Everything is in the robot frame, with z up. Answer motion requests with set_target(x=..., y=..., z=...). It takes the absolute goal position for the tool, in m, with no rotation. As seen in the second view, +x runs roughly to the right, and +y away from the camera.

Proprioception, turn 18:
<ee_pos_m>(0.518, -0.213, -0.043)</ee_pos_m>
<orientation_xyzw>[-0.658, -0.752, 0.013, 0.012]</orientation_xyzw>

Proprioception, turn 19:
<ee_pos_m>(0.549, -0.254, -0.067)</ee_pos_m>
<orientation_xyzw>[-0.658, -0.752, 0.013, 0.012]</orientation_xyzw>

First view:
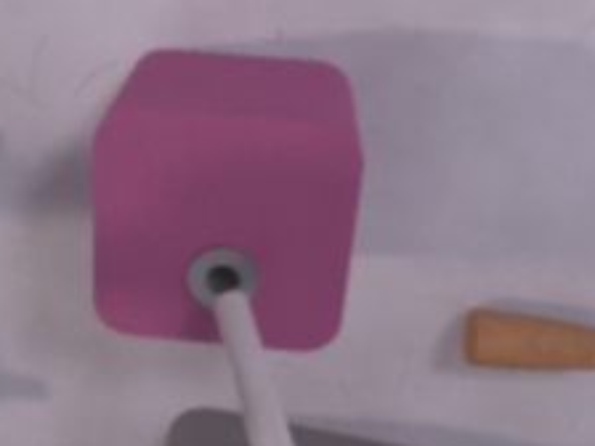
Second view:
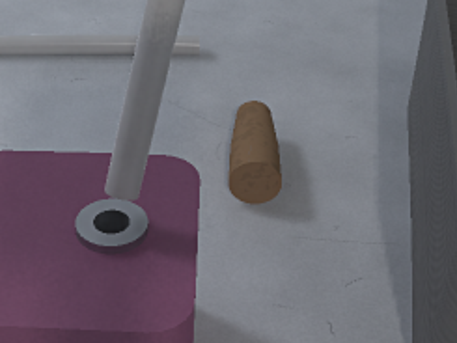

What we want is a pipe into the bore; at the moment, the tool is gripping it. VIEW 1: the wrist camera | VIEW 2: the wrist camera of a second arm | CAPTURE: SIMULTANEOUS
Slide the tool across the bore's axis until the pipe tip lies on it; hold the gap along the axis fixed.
set_target(x=0.547, y=-0.256, z=-0.067)
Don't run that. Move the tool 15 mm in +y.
set_target(x=0.549, y=-0.239, z=-0.067)
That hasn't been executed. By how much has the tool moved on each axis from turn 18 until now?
(0.031, -0.041, -0.024)
